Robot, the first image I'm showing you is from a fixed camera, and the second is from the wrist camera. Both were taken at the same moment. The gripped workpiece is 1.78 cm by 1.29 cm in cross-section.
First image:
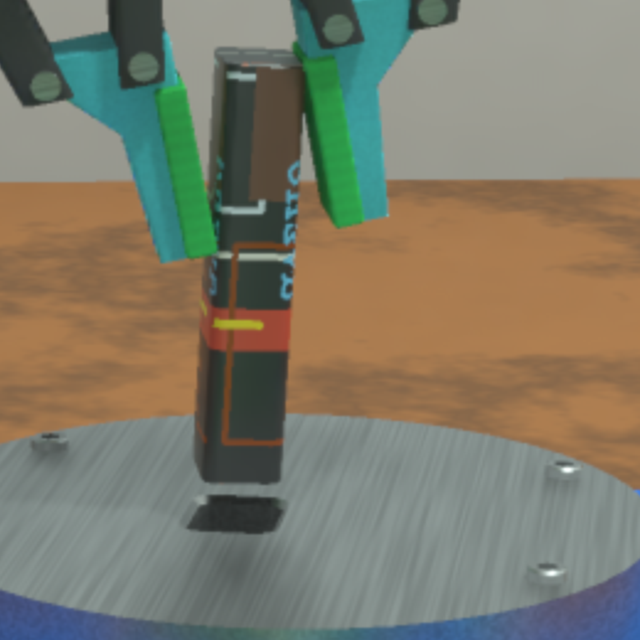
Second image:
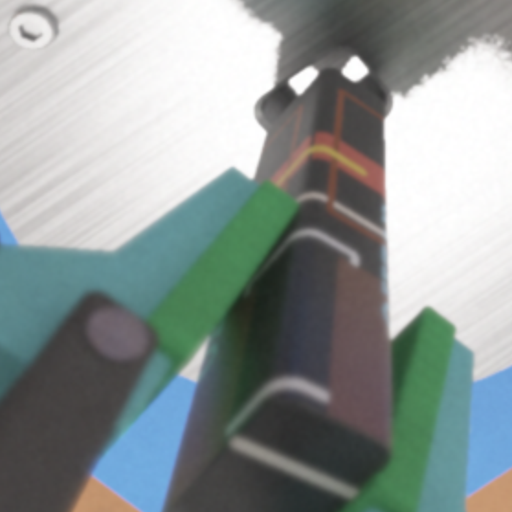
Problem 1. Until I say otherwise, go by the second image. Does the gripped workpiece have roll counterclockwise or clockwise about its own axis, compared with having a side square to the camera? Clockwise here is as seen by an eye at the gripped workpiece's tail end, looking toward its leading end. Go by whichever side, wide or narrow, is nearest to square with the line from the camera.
Clockwise

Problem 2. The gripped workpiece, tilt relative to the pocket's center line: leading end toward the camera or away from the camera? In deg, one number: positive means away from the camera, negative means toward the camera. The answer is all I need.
-1

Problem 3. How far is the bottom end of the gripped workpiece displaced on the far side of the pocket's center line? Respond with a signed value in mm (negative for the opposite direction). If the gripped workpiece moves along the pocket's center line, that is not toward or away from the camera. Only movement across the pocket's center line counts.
-0.7

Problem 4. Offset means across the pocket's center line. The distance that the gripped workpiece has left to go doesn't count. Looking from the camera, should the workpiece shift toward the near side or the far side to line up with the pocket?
Far side

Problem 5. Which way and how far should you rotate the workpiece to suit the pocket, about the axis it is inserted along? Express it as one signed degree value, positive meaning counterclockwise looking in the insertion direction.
-15°

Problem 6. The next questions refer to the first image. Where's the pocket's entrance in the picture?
(234, 513)

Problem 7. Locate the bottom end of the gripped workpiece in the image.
(236, 469)

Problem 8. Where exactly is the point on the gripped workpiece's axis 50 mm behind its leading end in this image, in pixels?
(253, 167)

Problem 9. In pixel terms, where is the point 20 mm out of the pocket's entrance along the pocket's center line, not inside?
(238, 394)

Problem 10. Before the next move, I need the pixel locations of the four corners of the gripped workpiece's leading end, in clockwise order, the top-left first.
(191, 453), (269, 454), (283, 484), (202, 484)

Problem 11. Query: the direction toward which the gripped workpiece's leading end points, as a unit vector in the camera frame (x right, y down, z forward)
[-0.08, 0.98, 0.19]

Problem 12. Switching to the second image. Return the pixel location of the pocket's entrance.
(324, 107)

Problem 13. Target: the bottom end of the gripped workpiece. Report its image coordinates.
(325, 123)

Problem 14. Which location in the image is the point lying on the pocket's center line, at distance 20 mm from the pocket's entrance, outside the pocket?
(313, 165)

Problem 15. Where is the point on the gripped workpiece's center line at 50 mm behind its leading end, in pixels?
(296, 343)

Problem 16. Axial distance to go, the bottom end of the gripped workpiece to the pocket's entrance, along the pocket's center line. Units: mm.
7.3 mm

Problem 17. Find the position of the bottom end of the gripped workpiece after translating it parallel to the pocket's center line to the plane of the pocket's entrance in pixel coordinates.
(328, 104)

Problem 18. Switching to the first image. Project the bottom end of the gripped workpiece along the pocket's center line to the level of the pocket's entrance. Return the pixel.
(235, 512)
